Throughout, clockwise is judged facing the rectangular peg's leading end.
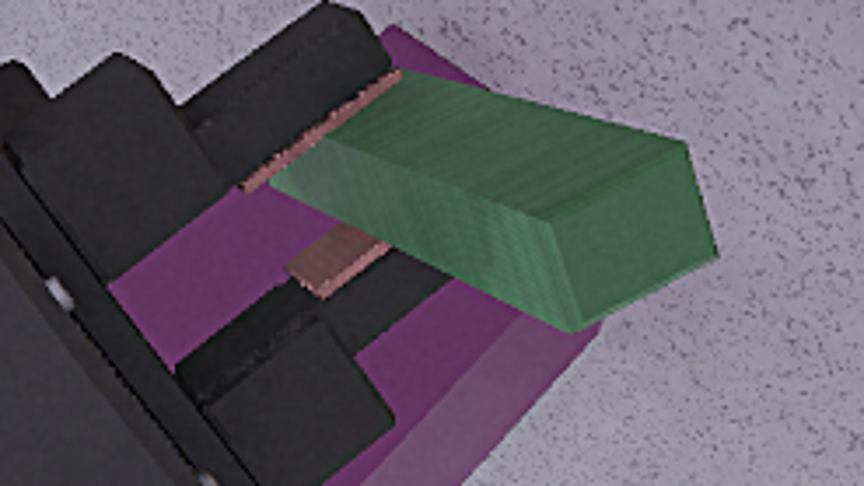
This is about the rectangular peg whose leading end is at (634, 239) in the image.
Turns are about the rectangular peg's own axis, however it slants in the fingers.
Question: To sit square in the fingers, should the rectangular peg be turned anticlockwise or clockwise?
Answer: Anticlockwise
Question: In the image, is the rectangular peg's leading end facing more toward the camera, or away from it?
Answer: Toward
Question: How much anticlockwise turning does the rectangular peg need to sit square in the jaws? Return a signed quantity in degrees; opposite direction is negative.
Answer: 13
